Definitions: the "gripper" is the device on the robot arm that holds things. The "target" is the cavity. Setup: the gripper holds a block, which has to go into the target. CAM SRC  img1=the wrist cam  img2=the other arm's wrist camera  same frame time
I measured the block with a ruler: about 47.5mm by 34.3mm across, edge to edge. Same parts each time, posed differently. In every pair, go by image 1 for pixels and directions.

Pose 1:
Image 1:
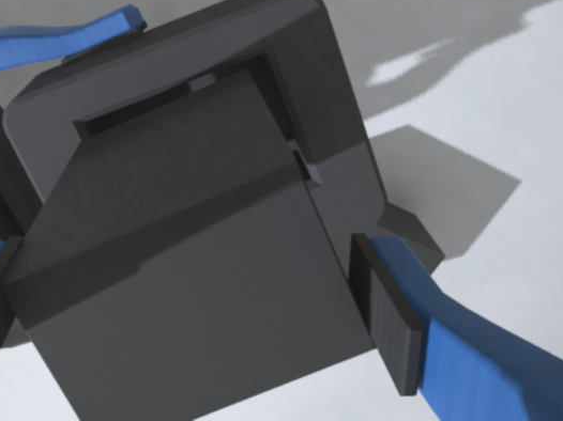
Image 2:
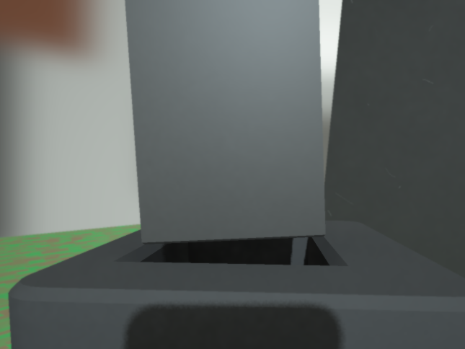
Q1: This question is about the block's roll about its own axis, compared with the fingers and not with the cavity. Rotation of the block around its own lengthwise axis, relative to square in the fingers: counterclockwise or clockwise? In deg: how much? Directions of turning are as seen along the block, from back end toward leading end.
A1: counterclockwise, 24°
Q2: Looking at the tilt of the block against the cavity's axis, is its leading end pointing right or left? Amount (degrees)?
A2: 0°
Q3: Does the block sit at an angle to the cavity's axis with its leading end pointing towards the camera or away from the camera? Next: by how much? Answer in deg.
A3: away, 3°
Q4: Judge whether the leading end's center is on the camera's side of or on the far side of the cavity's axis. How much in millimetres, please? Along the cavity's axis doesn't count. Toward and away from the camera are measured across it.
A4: 0 mm
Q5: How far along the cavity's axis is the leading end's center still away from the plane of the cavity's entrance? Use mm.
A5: 4 mm

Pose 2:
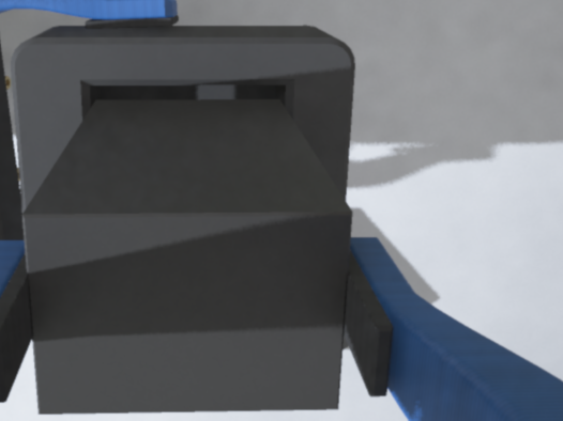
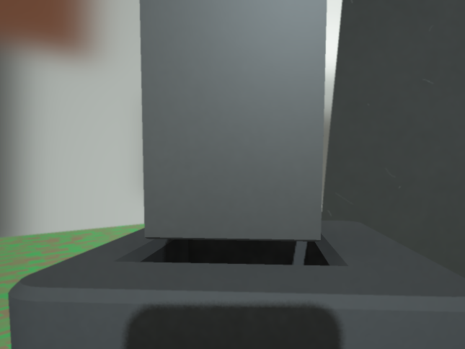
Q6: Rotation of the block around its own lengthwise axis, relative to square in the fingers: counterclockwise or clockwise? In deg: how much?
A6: 0°
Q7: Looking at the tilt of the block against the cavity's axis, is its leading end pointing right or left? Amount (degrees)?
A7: 0°
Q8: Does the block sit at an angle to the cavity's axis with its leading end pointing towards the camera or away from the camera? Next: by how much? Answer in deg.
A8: 0°
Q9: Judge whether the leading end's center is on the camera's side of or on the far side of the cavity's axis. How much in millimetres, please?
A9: 0 mm
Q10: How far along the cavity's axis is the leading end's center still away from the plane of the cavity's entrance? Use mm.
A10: 4 mm

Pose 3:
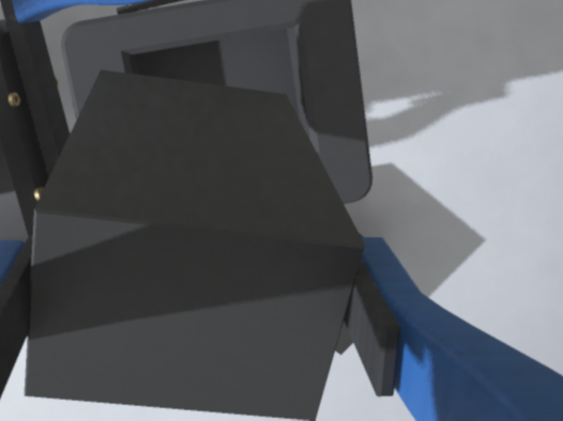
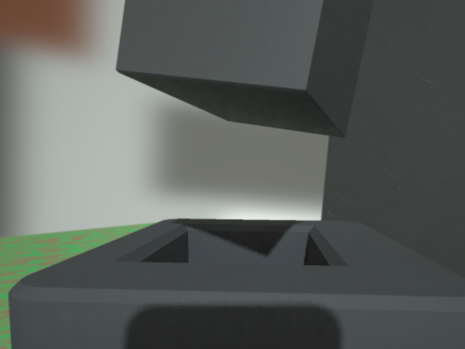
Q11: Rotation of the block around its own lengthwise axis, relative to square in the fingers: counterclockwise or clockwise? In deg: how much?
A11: clockwise, 8°
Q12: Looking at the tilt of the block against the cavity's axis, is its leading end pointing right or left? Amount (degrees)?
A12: left, 1°
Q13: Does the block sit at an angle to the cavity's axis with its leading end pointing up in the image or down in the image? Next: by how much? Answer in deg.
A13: up, 10°
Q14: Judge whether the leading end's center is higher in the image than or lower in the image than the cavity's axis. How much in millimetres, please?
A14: lower, 5 mm
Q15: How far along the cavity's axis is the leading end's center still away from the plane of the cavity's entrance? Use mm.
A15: 30 mm

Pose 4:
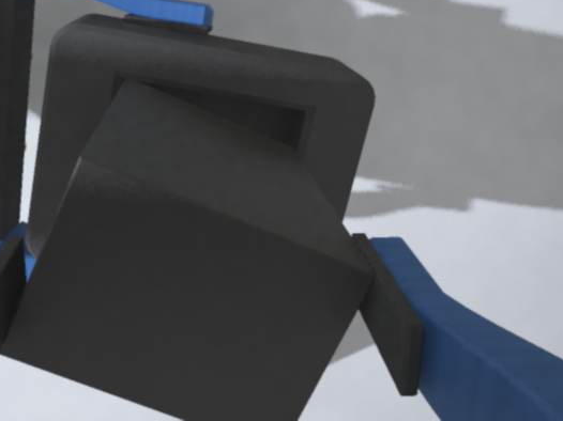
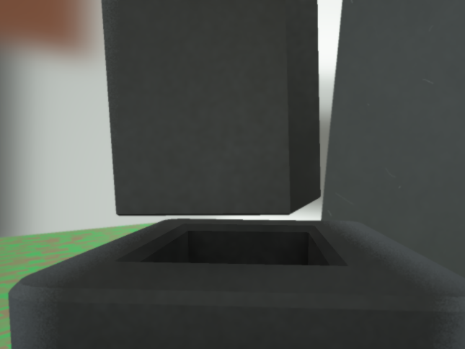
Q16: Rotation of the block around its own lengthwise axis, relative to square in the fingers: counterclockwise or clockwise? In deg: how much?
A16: clockwise, 24°
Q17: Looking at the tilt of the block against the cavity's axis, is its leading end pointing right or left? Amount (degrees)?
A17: left, 1°
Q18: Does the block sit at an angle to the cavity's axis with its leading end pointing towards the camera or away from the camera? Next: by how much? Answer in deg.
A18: away, 2°
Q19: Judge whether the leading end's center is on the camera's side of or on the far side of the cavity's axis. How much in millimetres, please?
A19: camera's side, 1 mm
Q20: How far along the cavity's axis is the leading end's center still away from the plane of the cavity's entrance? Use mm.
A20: 9 mm

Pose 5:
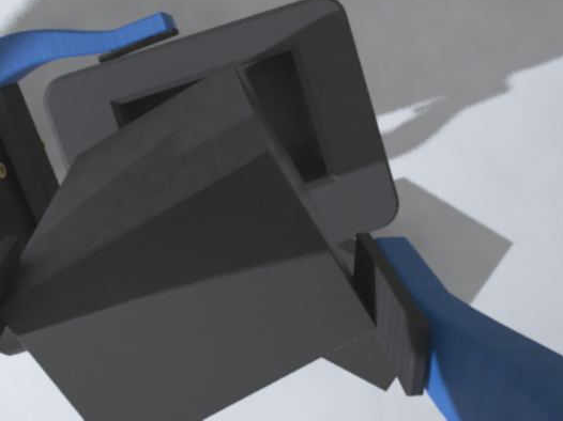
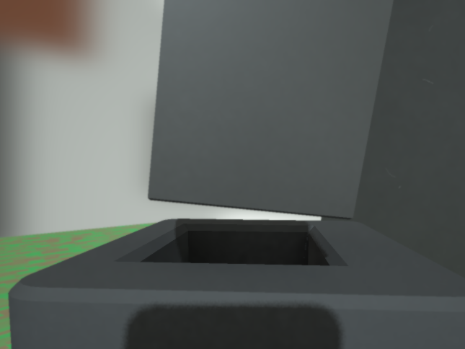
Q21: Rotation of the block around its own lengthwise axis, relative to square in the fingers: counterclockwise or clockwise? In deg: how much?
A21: counterclockwise, 32°
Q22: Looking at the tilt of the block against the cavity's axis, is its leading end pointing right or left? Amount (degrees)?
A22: right, 2°
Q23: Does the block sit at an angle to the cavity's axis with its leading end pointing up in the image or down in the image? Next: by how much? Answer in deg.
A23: up, 8°
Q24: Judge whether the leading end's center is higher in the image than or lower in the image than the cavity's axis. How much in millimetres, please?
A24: lower, 3 mm
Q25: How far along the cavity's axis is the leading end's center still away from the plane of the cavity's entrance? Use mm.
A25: 13 mm

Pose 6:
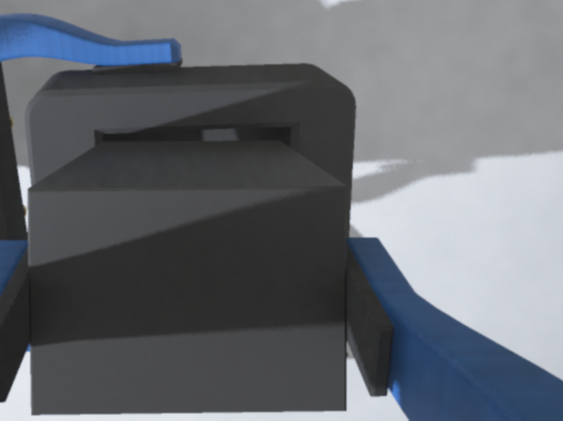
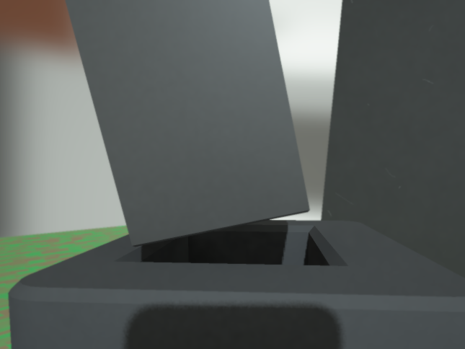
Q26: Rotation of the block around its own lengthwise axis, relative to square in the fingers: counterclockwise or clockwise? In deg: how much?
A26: 0°
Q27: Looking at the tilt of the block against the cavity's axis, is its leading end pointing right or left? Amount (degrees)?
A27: right, 2°
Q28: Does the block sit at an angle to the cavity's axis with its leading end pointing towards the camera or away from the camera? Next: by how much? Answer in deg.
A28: away, 13°
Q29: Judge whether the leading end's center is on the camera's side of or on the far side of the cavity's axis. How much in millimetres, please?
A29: camera's side, 2 mm
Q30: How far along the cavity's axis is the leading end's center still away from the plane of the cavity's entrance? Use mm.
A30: 8 mm
